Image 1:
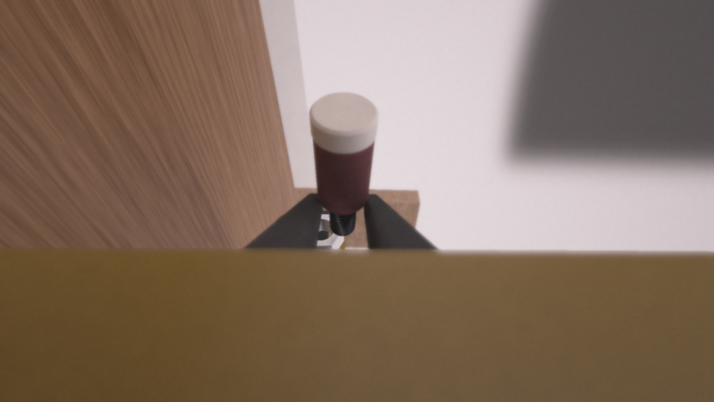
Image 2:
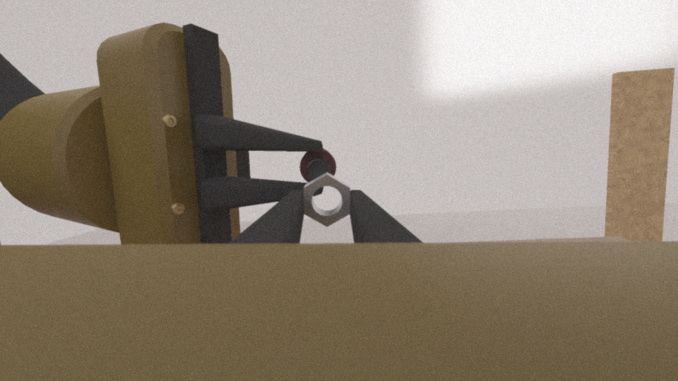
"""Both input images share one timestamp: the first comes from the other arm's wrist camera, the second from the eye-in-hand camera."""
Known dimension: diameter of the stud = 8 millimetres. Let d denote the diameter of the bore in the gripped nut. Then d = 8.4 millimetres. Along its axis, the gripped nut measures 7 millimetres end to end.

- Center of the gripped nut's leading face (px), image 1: (321, 229)
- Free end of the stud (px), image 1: (342, 225)
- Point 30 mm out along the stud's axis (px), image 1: (342, 269)
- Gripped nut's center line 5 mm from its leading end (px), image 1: (321, 238)
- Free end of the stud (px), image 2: (318, 171)
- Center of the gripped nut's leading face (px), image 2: (327, 196)
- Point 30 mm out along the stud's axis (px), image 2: (319, 186)
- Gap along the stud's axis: 5.8 mm
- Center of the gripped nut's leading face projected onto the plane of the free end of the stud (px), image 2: (326, 193)
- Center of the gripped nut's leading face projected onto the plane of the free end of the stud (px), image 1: (320, 219)

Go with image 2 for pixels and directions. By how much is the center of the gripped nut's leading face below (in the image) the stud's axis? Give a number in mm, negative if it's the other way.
7.0

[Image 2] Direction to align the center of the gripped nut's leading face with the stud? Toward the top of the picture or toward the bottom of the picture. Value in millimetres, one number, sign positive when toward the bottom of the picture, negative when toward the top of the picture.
-7.0
